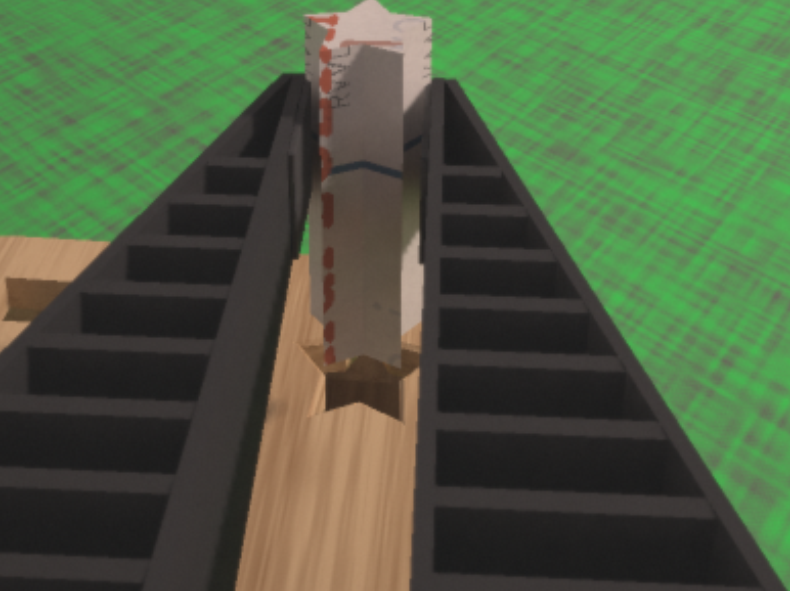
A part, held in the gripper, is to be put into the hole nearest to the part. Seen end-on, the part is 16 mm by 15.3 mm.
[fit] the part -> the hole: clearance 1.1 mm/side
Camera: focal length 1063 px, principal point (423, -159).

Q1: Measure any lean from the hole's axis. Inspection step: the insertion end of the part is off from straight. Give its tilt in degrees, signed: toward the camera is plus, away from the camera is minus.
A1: 4.3°
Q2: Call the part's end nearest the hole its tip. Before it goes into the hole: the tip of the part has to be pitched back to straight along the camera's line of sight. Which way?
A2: Away from the lens
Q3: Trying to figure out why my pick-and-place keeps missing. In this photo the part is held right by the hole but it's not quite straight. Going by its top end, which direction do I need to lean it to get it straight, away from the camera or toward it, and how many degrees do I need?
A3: Toward the camera, 4.3°
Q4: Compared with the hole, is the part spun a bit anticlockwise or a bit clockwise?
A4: anticlockwise
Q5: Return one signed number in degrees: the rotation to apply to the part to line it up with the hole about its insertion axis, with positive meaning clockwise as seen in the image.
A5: 2.0
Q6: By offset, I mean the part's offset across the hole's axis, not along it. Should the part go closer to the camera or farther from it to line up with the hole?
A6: Farther
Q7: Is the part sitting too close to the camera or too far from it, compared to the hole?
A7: Too close
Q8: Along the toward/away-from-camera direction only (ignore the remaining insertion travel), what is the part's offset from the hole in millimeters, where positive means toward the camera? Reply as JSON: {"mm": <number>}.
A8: {"mm": 9.4}
